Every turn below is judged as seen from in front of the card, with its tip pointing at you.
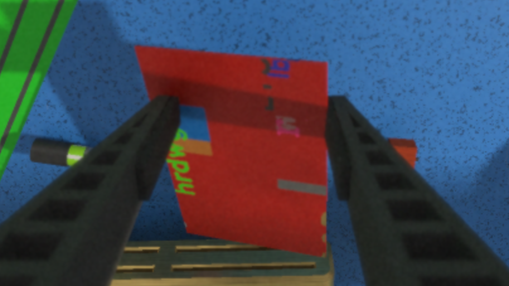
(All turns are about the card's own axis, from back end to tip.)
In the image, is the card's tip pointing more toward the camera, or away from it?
away
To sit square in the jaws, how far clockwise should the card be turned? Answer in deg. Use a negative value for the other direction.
14.0
